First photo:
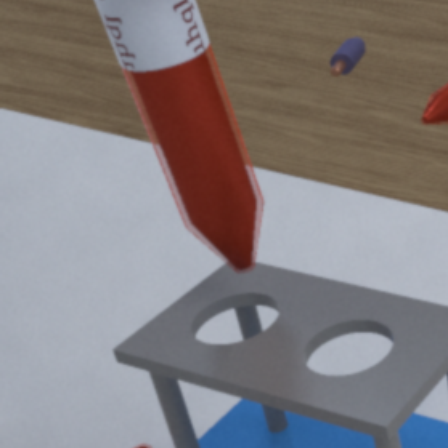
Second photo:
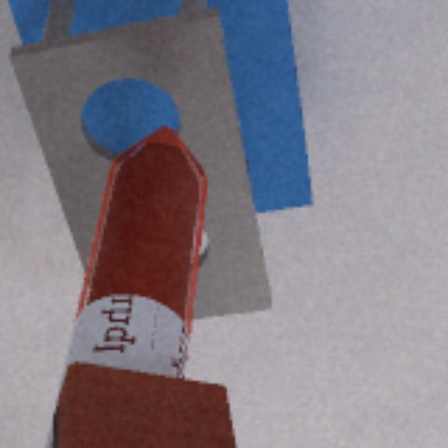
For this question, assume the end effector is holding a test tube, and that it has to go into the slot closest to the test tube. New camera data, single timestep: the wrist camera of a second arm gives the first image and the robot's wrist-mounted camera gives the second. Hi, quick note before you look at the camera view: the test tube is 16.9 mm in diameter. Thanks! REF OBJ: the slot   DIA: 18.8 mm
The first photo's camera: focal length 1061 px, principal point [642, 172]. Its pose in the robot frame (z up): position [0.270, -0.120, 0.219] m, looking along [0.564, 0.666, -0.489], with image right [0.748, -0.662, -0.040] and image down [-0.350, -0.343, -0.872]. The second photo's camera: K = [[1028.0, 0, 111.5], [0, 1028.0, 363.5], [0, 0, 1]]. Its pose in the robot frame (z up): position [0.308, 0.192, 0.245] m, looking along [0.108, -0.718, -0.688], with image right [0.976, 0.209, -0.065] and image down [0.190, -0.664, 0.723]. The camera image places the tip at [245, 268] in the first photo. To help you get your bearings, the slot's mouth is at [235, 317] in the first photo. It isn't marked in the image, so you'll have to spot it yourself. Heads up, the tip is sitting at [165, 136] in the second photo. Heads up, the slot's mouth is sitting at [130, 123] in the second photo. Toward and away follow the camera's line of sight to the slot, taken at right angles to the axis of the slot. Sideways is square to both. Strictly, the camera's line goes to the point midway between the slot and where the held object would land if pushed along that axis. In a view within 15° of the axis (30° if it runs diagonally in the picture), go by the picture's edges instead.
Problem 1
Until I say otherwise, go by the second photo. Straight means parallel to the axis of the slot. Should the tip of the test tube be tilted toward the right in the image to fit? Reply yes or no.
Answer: no
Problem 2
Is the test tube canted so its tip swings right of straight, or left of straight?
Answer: Right
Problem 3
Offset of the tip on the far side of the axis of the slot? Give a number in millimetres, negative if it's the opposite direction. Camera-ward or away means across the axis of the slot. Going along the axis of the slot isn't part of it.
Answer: -3.2
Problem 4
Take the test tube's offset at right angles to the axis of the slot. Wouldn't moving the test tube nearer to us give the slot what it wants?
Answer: No
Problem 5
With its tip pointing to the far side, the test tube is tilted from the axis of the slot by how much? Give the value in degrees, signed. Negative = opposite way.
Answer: 2
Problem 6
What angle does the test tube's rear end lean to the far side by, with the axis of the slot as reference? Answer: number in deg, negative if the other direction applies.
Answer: -2
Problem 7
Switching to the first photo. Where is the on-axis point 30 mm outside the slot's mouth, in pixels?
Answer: [202, 202]
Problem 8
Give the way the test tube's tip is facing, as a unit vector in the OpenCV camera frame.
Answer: [0.10, 0.85, 0.52]
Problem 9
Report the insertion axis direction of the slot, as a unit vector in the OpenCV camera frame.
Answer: [0.04, 0.87, 0.49]
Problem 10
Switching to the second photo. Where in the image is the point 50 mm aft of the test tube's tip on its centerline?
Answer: [133, 323]
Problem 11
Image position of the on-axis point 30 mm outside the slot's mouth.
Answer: [120, 224]
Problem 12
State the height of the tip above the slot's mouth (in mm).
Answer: 8.3 mm
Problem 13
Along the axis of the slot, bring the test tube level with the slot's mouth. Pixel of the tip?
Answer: [167, 110]
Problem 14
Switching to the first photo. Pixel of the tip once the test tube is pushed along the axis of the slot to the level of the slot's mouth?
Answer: [253, 298]
